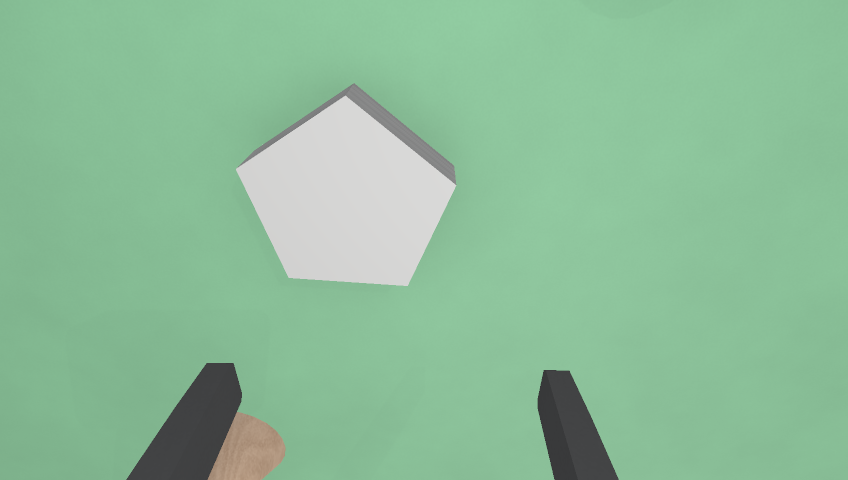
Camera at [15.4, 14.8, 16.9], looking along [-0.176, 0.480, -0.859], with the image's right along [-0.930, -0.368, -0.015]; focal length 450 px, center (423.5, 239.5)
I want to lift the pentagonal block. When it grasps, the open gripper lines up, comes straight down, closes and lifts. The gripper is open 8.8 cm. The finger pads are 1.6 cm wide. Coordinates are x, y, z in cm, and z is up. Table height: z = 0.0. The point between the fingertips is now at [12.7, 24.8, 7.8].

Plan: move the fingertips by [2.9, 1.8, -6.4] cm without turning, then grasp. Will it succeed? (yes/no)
no

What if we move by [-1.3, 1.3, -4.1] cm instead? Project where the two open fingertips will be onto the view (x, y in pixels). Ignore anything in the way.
[305, 327] and [531, 332]

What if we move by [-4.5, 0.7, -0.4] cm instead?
[379, 420] and [650, 426]

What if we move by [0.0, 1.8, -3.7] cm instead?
[265, 333] and [497, 338]

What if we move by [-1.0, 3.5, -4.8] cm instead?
[288, 350] and [496, 355]
